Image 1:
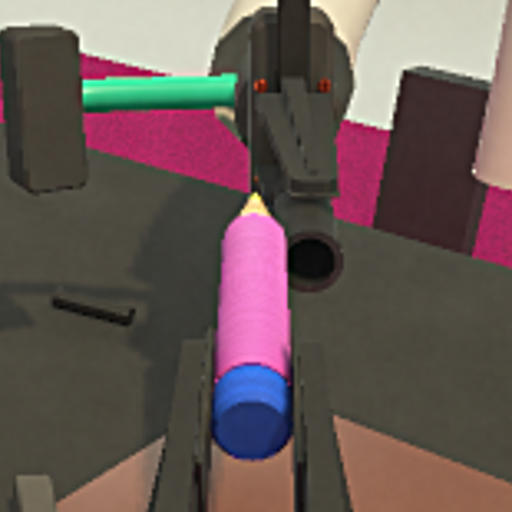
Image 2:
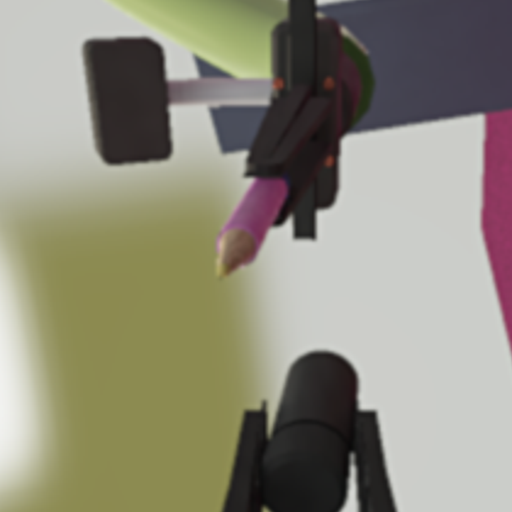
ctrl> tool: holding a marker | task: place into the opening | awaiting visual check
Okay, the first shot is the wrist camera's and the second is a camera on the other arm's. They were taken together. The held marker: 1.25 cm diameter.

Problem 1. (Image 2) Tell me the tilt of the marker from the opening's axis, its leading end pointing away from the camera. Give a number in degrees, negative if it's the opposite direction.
+1.6
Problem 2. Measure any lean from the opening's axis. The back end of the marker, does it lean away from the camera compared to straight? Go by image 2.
No
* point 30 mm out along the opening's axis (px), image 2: (332, 332)
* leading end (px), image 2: (220, 278)
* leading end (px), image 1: (255, 196)
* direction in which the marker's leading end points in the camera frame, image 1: [-0.01, -0.47, 0.88]
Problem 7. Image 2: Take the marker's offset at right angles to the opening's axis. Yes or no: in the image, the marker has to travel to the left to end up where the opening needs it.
No
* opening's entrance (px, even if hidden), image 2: (322, 383)
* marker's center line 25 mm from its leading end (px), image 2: (237, 246)
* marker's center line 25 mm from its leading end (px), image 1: (254, 242)
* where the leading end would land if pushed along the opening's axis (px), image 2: (196, 321)
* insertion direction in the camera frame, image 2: [-0.09, 0.49, -0.87]
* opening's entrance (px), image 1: (309, 262)
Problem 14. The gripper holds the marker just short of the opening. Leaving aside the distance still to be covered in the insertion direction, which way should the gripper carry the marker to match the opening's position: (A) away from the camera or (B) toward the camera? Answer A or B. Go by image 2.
A
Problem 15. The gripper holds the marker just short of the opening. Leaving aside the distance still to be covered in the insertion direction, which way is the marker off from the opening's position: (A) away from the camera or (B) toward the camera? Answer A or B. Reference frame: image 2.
B
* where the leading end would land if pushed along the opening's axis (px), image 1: (252, 152)
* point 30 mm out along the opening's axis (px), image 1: (317, 315)
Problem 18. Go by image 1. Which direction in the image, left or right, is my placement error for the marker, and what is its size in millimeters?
Left, 11 mm
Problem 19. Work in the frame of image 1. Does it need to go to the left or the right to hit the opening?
right
